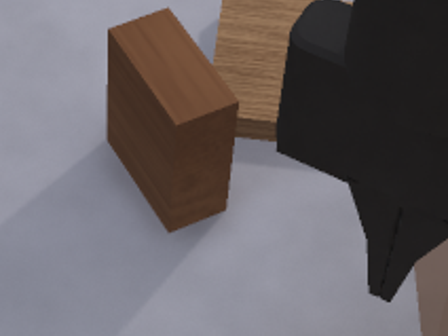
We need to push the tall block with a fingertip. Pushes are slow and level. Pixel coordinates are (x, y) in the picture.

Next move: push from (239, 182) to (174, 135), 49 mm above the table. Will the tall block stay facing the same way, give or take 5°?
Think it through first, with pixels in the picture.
In the picture, it goes mostly left.
The center of mass is at (168, 121). Projected to the push's height, it's at (169, 101).
The push's line passes below the center of mass.
Pushing left, below the center of mass, turns it clockwise.
Answer: No.
